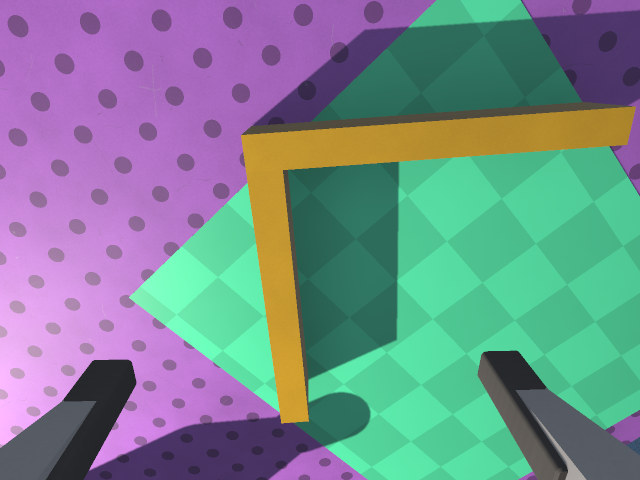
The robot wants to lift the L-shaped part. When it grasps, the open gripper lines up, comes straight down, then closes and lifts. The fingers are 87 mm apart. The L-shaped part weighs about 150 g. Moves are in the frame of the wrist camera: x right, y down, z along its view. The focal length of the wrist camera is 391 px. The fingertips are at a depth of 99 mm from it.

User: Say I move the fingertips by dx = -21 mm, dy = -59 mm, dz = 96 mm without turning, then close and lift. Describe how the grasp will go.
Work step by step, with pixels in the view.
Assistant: Open fingertips: (184, 188) and (359, 186)
Their height above the table: 10 mm
Way in: clear.
The fingers overlap it by 23 mm from their tips.
Width at the pads: 15 mm
Once gripped, the pads press on it head-on.
Weight: about 150 g
Center of mass: (354, 217), 44 mm horizontally from the middle of where it's gripped
The pads can hold that.
Answer: It's held firmly, and lifts cleanly.

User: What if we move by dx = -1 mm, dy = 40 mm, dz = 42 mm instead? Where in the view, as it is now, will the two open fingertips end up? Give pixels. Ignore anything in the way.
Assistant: (187, 444) and (428, 437)

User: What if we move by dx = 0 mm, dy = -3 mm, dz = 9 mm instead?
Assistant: (151, 348) and (465, 341)

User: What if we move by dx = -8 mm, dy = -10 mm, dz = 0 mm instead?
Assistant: (104, 330) and (448, 323)
